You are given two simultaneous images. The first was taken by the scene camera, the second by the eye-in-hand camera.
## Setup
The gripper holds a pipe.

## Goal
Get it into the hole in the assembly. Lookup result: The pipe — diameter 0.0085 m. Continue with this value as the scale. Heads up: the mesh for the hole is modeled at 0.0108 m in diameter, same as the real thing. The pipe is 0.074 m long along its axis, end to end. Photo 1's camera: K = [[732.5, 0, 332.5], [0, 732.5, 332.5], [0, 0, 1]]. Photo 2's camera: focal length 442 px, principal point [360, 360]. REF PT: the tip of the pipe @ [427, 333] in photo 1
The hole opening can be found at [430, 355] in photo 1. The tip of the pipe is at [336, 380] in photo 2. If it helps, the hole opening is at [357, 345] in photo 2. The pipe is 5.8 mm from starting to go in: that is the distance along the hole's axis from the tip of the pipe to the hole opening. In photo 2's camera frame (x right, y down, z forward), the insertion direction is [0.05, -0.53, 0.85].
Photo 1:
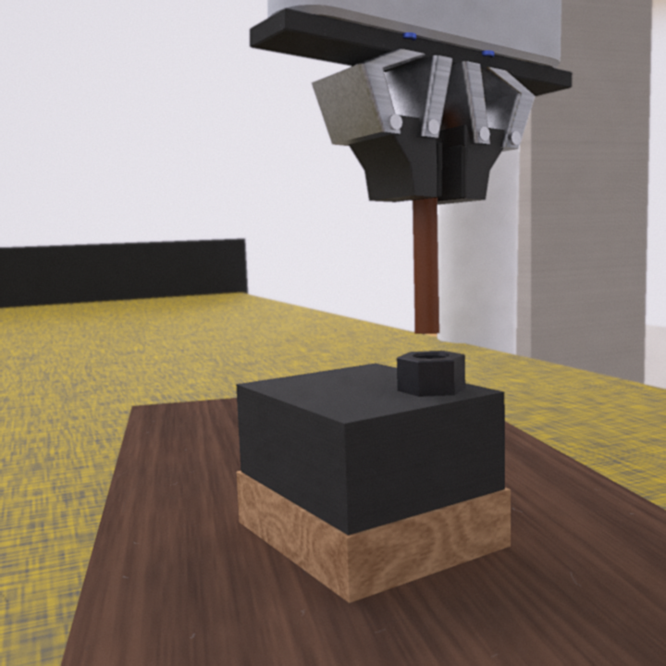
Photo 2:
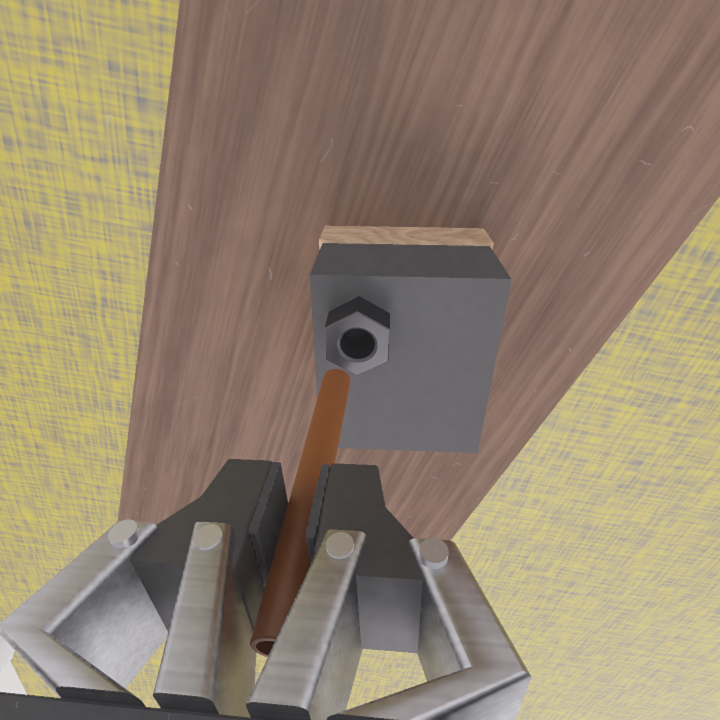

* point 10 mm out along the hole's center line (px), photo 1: [430, 325]
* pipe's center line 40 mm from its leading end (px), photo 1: [425, 215]
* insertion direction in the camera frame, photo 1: [0.04, 0.99, 0.13]
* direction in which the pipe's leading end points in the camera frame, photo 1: [0.02, 1.00, 0.05]
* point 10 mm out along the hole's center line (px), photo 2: [355, 362]
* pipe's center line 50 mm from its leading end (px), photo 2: [303, 523]
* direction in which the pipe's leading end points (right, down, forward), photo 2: [0.10, -0.58, 0.81]
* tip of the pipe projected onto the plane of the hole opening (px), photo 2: [338, 369]
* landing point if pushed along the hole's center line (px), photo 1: [427, 350]

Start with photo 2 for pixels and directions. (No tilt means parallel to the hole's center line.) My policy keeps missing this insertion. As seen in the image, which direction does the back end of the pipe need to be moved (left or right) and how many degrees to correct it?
Right, 3 degrees

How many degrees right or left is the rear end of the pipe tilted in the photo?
3° left.

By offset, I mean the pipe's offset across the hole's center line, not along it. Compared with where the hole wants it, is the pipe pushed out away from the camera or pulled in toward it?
Pushed out

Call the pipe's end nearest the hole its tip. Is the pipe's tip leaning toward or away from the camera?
It's leaning toward the camera.

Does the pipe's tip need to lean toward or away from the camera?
It needs to lean away from the camera.
